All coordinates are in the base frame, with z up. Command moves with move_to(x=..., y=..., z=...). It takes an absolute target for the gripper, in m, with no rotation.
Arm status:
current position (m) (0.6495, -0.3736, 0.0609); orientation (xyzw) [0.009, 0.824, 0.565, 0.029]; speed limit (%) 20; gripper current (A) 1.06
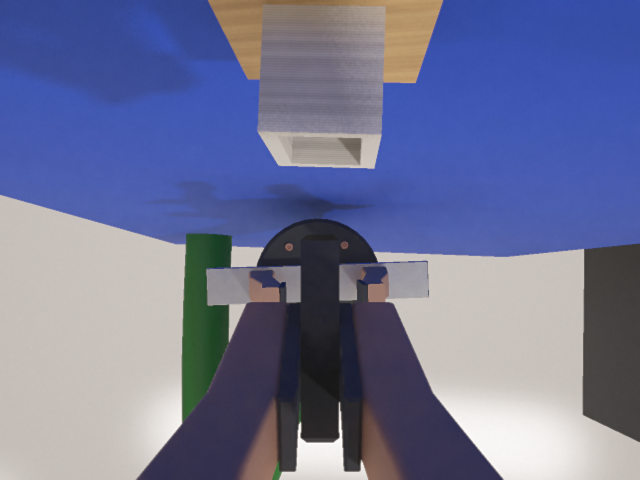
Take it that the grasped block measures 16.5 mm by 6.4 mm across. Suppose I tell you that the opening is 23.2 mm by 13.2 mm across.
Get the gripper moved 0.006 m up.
move_to(x=0.6495, y=-0.3736, z=0.0669)
